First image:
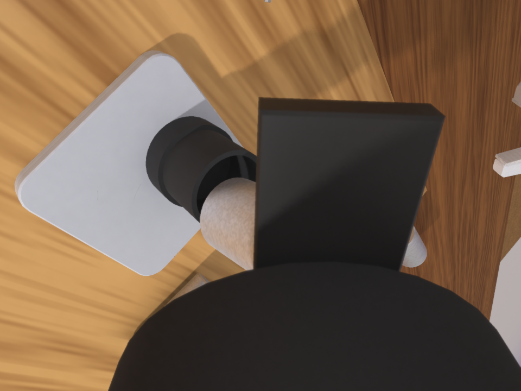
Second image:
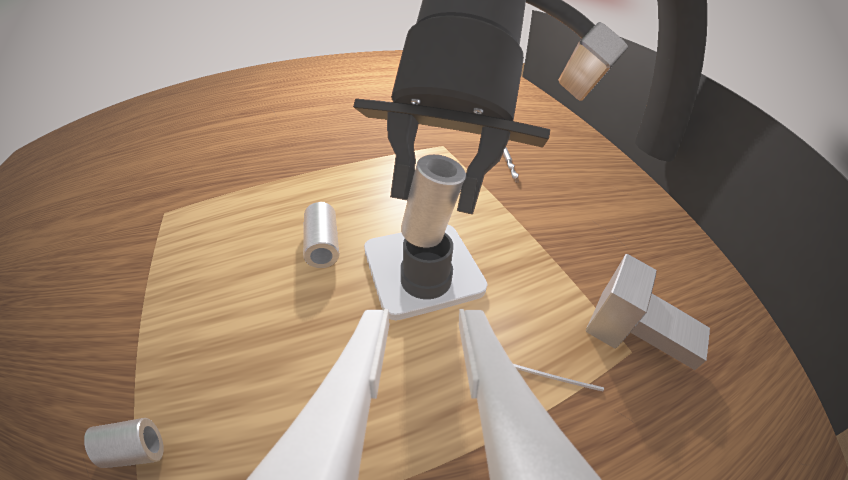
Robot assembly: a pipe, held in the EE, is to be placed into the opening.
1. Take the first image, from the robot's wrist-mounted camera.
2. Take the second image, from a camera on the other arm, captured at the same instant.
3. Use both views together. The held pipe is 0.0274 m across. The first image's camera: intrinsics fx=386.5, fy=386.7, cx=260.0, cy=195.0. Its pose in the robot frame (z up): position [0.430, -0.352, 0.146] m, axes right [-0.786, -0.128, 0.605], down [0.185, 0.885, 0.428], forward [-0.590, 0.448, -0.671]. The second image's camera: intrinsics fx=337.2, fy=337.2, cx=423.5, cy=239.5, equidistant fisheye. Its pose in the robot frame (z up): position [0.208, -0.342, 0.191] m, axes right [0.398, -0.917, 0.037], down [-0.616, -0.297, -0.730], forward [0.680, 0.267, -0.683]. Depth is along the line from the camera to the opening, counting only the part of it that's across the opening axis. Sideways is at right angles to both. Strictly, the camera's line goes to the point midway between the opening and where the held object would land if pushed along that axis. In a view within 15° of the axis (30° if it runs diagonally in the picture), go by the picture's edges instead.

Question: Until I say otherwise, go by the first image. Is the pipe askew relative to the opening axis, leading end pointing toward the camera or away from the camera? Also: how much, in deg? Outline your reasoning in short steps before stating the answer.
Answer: Leading end at (233, 214)
10 mm back along its center line: (249, 223)
If it were straight, that would be at (249, 228)
The difference has a component of 2.7 px toward the camera
At about 1.91 px/mm, that's 2.7 / 1.91 = 1.4 mm
Its back end leans asin(1.4 / 10) = 8° that way, so its leading end points away from the camera
So: away, 8°
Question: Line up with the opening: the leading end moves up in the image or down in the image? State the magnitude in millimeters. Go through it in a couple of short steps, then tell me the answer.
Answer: Leading end at (233, 214), opening at (230, 191)
Gap along the axis ≈ 6.9 mm
Pushed straight in, it lands at (223, 206)
Its miss has a component of 16.1 px down in the image
Scale that way ≈ 2.7 px/mm
Offset = 16.1 / 2.7 = 6.0 mm
So: up, 6.0 mm
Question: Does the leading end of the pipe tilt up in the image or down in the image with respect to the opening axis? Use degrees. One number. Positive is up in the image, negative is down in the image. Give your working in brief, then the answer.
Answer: Leading end at (233, 214)
10 mm back along its center line: (249, 223)
If it were straight, that would be at (249, 228)
The difference has a component of 3.9 px up in the image
At about 2.93 px/mm, that's 3.9 / 2.93 = 1.3 mm
Its back end leans asin(1.3 / 10) = 7° that way, so its leading end points down in the image
So: -7
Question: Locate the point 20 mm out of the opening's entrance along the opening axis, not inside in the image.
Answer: (263, 216)
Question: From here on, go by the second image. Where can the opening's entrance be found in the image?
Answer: (428, 244)
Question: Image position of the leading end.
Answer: (422, 231)
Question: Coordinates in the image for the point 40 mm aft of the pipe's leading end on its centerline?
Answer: (437, 181)
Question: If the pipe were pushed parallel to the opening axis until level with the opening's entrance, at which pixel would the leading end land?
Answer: (421, 239)
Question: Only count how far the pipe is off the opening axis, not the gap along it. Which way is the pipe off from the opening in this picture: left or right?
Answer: left
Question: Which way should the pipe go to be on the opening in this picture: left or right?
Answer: right
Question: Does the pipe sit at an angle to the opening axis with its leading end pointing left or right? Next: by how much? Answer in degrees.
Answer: left, 11°
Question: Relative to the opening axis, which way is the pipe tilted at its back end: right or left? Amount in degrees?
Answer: right, 11°
